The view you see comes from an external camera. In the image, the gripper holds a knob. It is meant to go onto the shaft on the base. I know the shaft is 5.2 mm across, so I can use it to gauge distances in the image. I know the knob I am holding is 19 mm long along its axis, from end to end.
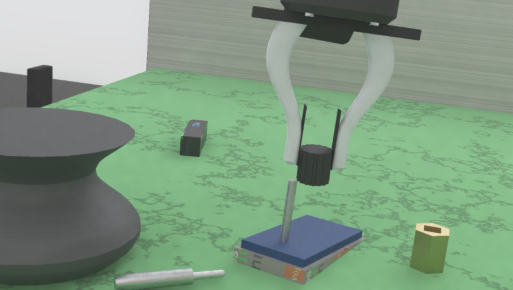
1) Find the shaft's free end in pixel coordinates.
x=292, y=180
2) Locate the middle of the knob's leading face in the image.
x=312, y=180
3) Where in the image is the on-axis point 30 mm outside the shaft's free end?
x=300, y=128
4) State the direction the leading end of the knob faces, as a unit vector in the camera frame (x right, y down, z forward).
[-0.08, 0.95, 0.29]
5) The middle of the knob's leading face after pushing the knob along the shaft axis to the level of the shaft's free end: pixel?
x=312, y=182
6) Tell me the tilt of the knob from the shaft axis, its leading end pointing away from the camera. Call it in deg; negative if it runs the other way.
7
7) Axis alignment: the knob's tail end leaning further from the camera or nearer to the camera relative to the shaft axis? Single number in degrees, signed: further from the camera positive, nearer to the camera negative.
-7
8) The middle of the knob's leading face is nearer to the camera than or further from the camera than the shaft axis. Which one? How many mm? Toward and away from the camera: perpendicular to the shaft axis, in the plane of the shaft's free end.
Unclear from this view: probably between 5.0 mm nearer and 6.0 mm further. A closer look or another angle would help.
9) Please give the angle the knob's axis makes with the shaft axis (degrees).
7
